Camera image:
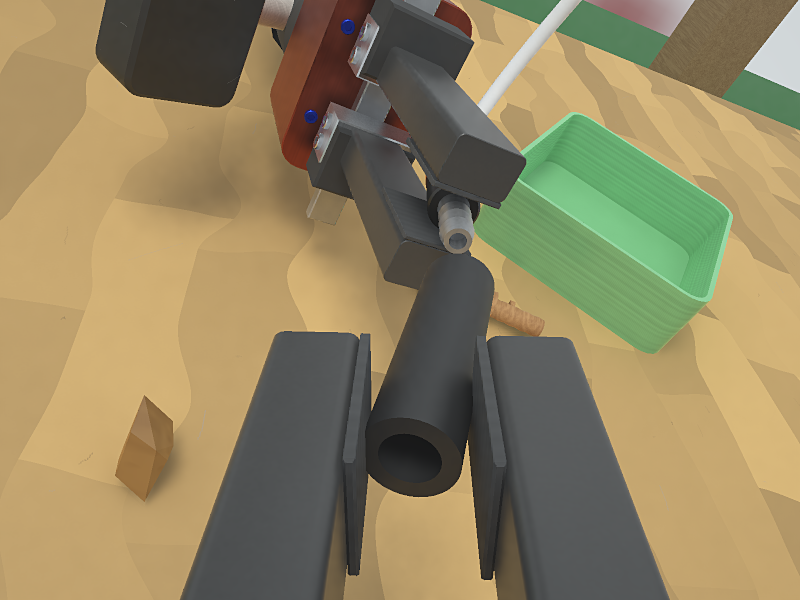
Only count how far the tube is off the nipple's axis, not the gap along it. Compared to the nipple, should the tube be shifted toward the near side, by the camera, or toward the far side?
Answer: Toward the far side, 1.6 mm.
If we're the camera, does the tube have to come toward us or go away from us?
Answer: away from us
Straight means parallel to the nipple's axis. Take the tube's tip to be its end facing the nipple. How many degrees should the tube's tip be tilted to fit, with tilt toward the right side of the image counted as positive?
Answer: -11°
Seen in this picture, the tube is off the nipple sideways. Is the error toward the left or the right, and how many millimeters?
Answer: Toward the left, 0.9 mm
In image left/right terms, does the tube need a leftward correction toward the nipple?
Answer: No
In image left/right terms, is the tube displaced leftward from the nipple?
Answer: Yes
